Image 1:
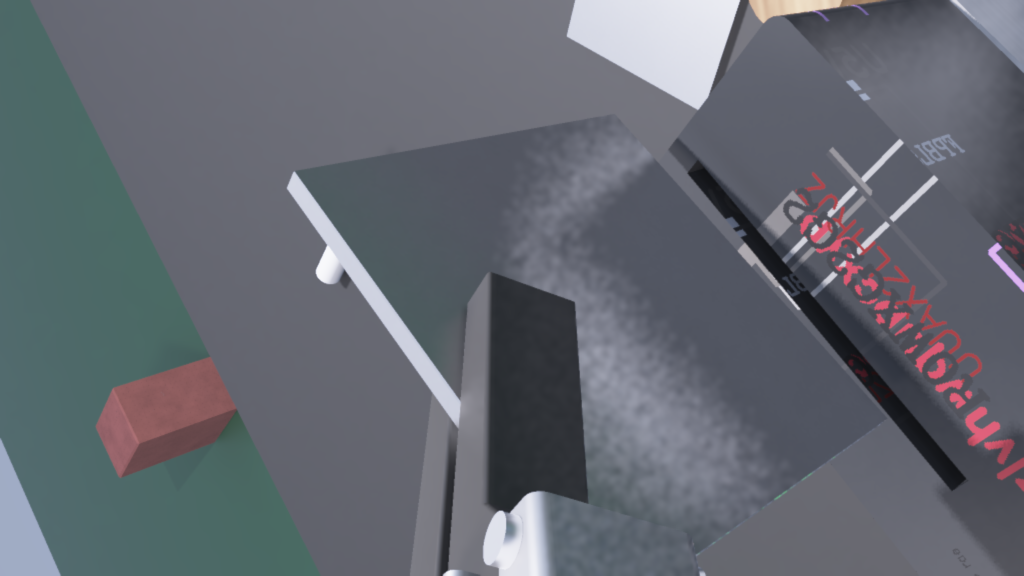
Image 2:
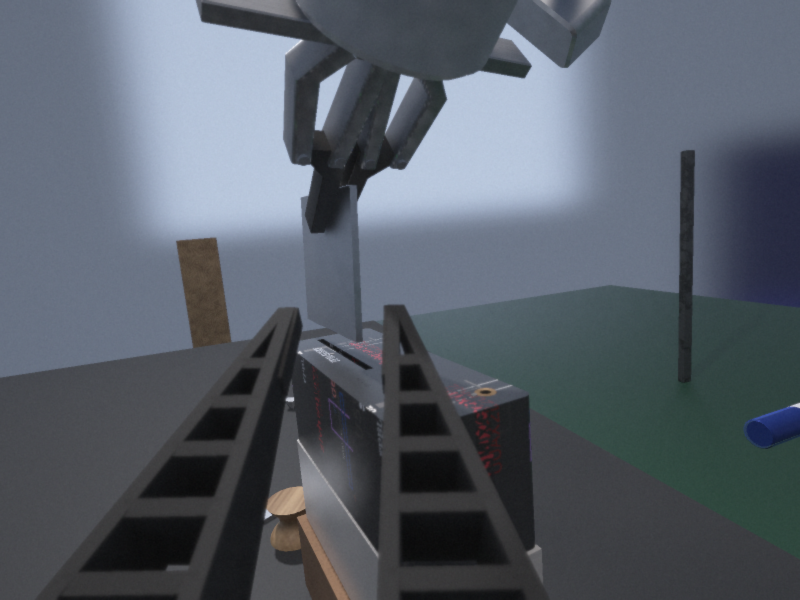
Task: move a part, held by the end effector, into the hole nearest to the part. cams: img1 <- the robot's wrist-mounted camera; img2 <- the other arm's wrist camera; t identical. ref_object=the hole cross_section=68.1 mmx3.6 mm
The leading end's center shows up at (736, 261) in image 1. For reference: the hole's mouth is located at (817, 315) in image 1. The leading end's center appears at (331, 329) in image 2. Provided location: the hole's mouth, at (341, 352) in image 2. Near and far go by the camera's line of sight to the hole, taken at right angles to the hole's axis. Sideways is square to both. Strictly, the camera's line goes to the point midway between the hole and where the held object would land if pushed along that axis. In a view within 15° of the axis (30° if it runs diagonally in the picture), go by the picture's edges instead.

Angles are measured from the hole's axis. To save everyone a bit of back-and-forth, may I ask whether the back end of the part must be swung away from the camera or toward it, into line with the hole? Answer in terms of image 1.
Away
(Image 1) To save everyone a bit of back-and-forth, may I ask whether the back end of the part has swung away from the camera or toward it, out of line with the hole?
Toward
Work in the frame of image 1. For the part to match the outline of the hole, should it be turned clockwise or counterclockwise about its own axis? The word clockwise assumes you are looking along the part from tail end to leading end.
Clockwise
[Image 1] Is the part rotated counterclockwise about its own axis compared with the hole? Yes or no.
Yes
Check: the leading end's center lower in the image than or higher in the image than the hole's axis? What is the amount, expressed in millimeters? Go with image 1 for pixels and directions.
Higher, 14 mm
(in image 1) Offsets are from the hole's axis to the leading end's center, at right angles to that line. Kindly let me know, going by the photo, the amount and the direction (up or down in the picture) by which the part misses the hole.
Up, 14 mm
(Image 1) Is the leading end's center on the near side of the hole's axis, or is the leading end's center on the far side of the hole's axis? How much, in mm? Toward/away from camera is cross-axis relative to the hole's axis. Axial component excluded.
Far side, 3 mm
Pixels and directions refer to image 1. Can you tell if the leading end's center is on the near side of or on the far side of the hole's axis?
Far side
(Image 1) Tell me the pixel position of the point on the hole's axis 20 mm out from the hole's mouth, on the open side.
(748, 350)
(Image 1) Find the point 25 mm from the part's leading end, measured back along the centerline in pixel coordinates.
(645, 297)
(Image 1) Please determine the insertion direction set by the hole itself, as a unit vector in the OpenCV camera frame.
[0.73, -0.25, 0.64]
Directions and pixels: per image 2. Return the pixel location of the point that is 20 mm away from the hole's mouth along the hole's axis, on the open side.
(337, 311)
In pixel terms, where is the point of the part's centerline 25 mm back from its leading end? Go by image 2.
(329, 279)
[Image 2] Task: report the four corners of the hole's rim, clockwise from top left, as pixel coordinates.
(316, 340), (323, 338), (373, 368), (365, 370)
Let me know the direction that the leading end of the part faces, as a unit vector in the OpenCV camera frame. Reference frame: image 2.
[0.03, 0.99, 0.15]
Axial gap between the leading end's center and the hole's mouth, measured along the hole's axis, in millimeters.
9 mm
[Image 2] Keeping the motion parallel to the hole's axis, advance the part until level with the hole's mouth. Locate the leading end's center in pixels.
(333, 346)
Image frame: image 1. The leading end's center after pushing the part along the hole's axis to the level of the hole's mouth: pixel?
(767, 249)
